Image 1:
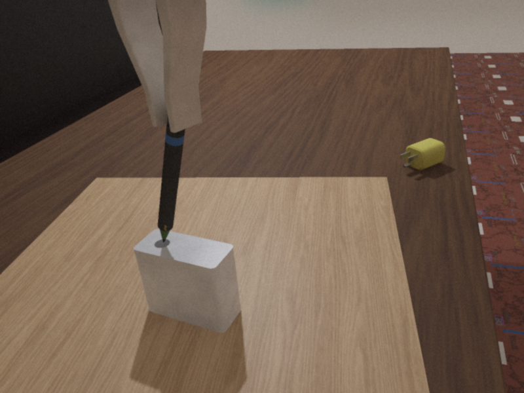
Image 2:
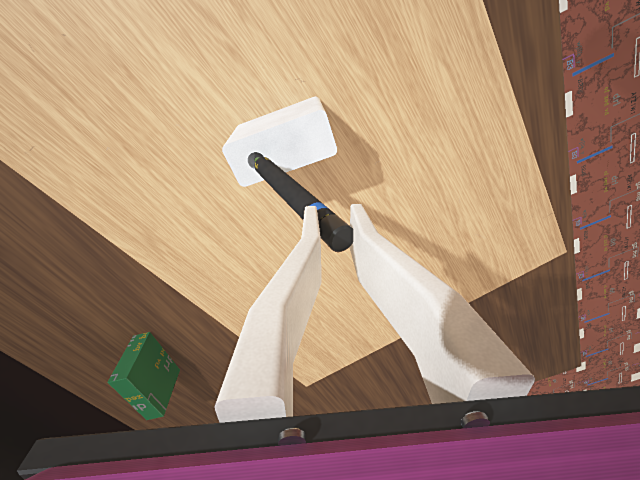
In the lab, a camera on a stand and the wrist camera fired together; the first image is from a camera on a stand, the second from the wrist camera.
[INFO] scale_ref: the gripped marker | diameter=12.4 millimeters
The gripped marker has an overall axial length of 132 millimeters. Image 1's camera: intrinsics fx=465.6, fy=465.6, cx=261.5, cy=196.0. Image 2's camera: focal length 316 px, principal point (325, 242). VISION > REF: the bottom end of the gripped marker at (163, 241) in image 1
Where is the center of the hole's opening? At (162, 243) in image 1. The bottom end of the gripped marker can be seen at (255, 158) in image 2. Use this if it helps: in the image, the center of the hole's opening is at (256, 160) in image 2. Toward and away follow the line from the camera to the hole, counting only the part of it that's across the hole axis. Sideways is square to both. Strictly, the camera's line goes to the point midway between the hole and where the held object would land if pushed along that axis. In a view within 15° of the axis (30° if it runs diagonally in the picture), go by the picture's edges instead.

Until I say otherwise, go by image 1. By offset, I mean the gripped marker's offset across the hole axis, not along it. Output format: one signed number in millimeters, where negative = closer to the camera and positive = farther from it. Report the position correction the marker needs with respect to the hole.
-1.4

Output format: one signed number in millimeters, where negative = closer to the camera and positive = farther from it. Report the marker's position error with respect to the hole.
1.4

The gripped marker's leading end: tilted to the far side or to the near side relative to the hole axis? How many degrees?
Far side, 19°

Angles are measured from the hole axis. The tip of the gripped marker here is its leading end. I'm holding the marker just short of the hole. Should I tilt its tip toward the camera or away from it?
Toward the camera.

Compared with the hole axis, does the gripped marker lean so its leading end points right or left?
Left
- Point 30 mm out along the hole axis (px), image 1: (155, 212)
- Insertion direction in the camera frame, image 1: [0.08, 0.87, 0.48]
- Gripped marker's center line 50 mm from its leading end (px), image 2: (277, 179)
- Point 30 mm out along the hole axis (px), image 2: (251, 175)
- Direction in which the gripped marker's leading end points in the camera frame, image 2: [-0.44, -0.46, 0.77]
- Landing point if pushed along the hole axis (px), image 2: (255, 158)
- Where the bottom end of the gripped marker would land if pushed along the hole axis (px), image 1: (163, 242)
